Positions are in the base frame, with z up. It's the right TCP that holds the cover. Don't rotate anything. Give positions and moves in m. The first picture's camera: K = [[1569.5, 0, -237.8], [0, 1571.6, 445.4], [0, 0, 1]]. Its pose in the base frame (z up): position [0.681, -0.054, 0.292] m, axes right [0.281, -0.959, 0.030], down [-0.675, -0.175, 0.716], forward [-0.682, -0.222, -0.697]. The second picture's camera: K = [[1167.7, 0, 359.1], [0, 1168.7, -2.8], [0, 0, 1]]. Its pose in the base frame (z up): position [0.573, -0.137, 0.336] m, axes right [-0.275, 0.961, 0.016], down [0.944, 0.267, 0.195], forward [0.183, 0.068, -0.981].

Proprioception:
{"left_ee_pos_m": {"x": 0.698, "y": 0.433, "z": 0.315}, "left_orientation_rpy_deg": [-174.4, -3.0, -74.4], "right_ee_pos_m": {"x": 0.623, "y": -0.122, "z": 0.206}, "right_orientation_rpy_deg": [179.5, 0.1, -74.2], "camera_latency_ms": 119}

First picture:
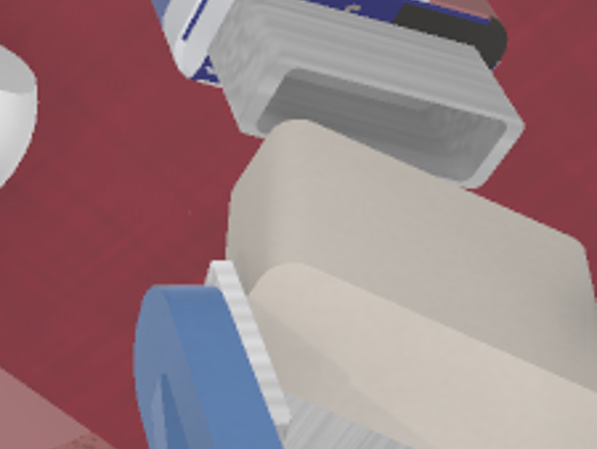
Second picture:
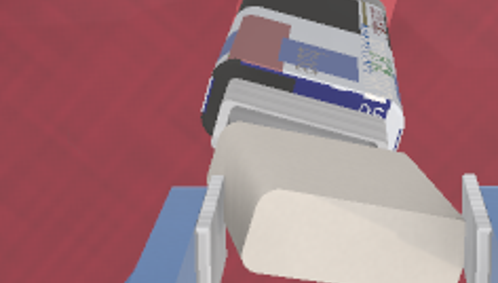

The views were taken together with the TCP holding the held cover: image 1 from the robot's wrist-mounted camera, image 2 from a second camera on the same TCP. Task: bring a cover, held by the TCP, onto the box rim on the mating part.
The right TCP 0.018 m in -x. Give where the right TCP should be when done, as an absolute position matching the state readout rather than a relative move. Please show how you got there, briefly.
Now at {"x": 0.623, "y": -0.122, "z": 0.206}
Move by {"x": -0.018, "y": 0.000, "z": 0.000}
x: 0.623 - 0.018 = 0.605
y: -0.122 + 0.000 = -0.122
z: 0.206 + 0.000 = 0.206
Answer: {"x": 0.605, "y": -0.122, "z": 0.206}

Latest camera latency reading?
119 ms

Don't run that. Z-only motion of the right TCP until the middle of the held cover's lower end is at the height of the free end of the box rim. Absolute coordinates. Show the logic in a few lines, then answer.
Now at {"x": 0.623, "y": -0.122, "z": 0.206}
Move by {"x": 0.000, "y": 0.000, "z": -0.013}
x: 0.623 + 0.000 = 0.623
y: -0.122 + 0.000 = -0.122
z: 0.206 - 0.013 = 0.193
Answer: {"x": 0.623, "y": -0.122, "z": 0.193}
